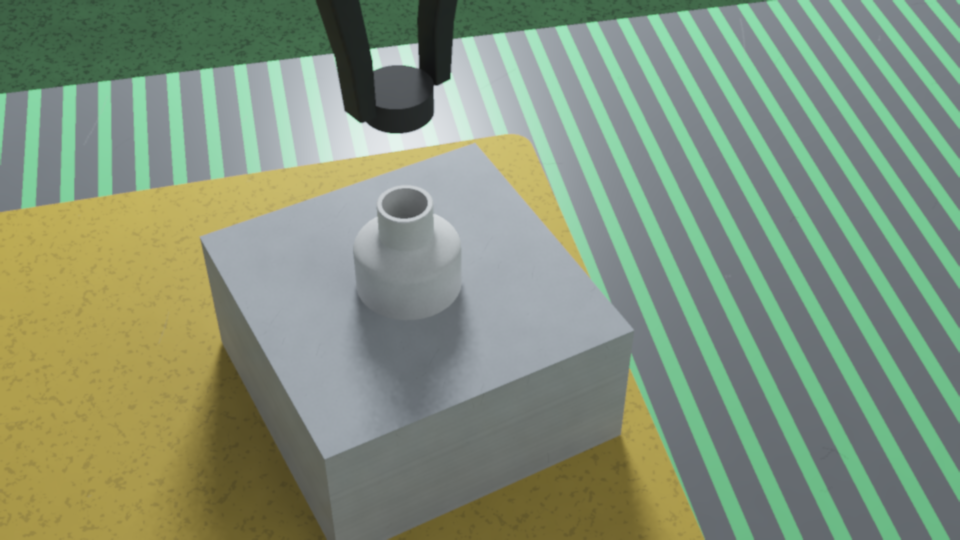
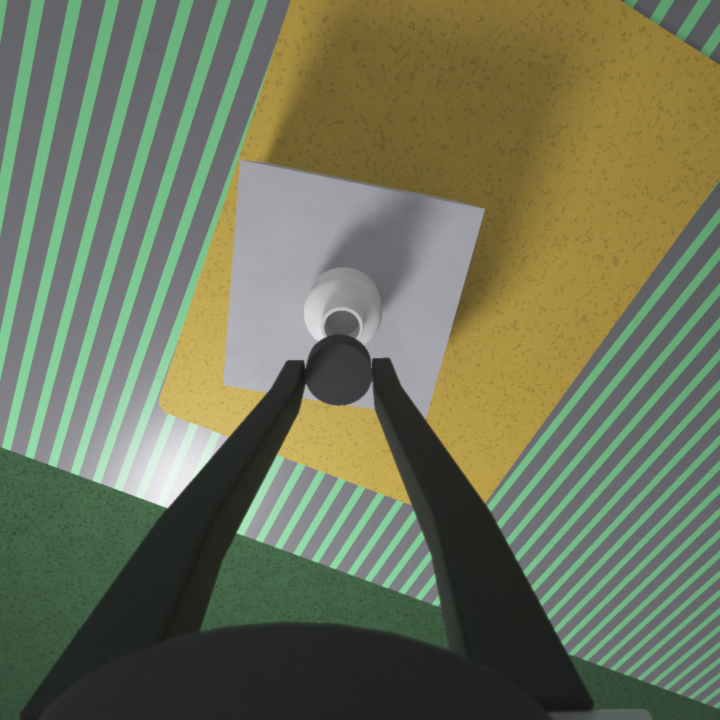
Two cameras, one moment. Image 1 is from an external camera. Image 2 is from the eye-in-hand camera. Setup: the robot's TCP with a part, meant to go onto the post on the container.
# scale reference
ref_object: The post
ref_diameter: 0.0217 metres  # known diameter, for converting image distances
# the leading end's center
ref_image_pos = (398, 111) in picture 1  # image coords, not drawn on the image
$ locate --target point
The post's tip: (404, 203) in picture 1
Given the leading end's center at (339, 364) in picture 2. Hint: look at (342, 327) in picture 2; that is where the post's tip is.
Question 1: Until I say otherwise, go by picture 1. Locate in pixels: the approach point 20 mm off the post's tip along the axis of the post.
(402, 162)
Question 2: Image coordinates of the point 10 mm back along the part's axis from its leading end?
(397, 89)
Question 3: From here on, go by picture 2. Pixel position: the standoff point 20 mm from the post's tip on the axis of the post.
(340, 341)
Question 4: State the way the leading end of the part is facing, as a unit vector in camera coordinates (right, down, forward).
[-0.01, -0.39, 0.92]
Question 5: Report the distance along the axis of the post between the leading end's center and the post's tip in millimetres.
43.2 mm
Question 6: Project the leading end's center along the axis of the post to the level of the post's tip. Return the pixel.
(342, 329)
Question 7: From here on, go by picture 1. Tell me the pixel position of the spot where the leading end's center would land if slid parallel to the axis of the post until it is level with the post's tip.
(403, 201)
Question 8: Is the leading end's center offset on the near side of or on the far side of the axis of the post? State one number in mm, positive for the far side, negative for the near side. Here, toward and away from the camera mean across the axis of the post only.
+0.8
